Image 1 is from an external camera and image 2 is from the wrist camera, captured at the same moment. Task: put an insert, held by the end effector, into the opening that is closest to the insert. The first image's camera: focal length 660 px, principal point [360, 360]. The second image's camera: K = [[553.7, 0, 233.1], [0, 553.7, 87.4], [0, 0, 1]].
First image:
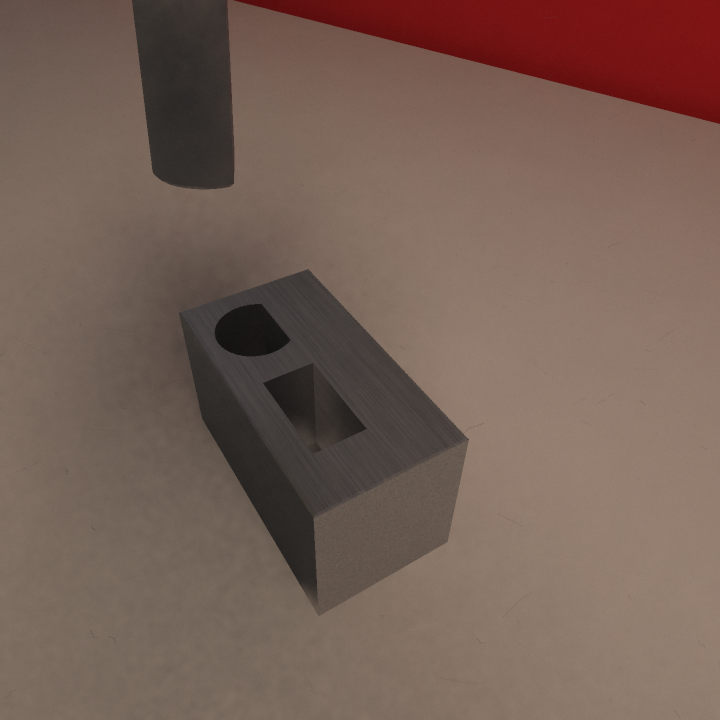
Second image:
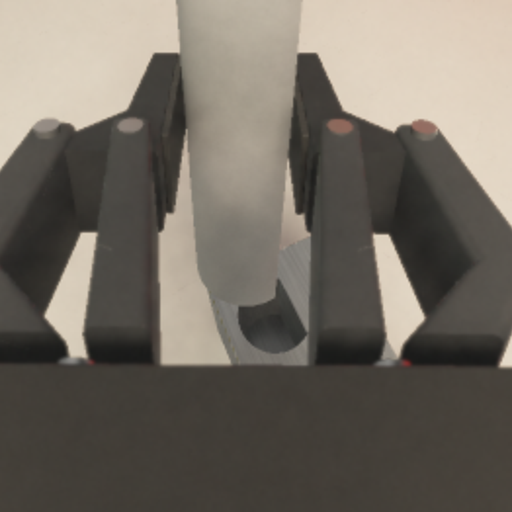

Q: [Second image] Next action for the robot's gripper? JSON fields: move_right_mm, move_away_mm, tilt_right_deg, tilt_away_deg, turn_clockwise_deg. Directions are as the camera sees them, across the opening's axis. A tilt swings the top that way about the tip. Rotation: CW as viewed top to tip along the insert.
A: {"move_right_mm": 9.4, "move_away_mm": 7.5, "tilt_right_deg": -4, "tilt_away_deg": -8, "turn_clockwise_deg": -24}
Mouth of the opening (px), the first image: [255, 329]
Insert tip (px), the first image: [205, 172]
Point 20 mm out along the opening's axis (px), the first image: [250, 288]
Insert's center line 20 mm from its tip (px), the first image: [200, 105]
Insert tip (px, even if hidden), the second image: [245, 262]
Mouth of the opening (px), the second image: [274, 314]
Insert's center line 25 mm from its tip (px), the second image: [246, 215]
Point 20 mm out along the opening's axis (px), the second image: [273, 297]
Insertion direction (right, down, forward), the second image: [0.06, 0.66, 0.75]
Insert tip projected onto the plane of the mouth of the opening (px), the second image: [253, 333]
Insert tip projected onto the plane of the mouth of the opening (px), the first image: [231, 344]
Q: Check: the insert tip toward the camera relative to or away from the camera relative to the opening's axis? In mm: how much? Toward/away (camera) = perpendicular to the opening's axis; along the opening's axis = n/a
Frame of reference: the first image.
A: 7 mm toward
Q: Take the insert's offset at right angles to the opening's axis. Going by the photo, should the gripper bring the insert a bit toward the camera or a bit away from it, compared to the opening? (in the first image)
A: A bit away from the camera, 7 mm.
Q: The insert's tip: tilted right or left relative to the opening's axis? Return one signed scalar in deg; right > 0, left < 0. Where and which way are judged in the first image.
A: -4.2
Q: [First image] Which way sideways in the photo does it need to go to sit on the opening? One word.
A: right
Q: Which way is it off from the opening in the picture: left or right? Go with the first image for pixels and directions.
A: Left
